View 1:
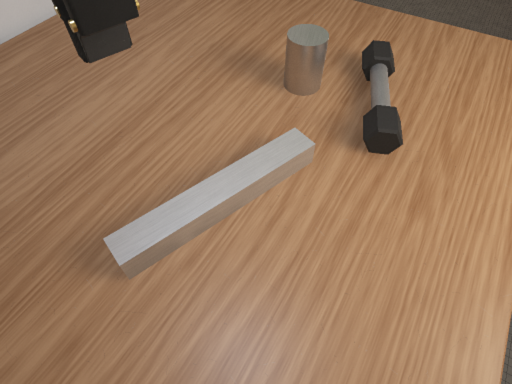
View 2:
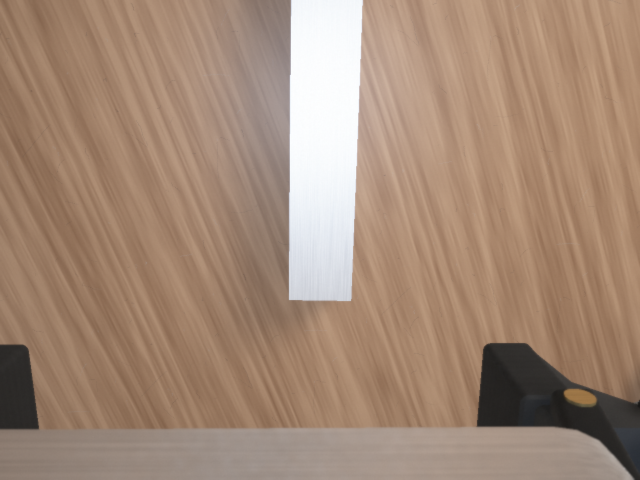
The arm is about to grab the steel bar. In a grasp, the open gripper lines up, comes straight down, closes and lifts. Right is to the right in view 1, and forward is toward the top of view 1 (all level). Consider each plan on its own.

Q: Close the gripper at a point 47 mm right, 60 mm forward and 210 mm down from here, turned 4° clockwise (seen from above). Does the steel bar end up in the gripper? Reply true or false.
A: false

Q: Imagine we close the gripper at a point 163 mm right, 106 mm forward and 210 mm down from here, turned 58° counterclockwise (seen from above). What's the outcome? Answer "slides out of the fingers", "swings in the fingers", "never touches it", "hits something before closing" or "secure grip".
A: hits something before closing
